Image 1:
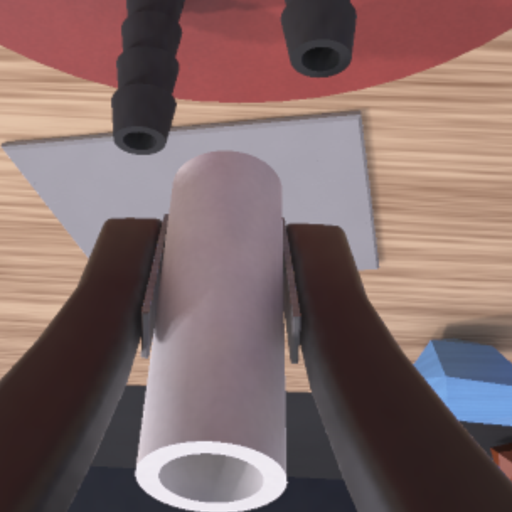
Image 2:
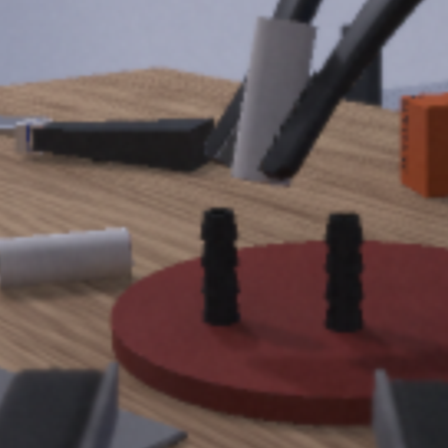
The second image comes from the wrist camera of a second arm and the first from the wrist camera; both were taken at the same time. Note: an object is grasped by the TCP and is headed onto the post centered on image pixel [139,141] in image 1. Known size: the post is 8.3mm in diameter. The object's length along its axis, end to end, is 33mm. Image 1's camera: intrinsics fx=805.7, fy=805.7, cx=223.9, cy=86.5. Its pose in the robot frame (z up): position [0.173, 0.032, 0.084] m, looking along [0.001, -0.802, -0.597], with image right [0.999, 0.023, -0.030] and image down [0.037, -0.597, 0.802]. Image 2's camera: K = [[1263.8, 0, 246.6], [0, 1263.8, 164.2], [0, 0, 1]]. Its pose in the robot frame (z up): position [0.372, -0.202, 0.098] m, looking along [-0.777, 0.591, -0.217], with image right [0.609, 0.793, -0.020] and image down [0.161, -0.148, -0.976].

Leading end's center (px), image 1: x=227, y=188
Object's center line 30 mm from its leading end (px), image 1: x=212, y=446
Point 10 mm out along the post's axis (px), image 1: x=131, y=214
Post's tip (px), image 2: x=218, y=211
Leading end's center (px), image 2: x=260, y=181
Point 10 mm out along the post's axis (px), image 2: x=217, y=164
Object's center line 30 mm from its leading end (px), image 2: x=284, y=35
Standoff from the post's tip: 7.8 mm
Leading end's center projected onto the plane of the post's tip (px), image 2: x=261, y=219
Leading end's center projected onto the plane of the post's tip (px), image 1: x=229, y=131
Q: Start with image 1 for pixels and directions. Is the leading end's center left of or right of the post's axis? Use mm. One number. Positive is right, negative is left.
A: 10.7
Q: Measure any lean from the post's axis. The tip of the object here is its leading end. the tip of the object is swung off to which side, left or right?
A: right
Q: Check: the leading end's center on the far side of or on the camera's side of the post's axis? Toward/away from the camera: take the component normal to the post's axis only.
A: Camera's side
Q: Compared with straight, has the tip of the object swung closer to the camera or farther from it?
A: farther
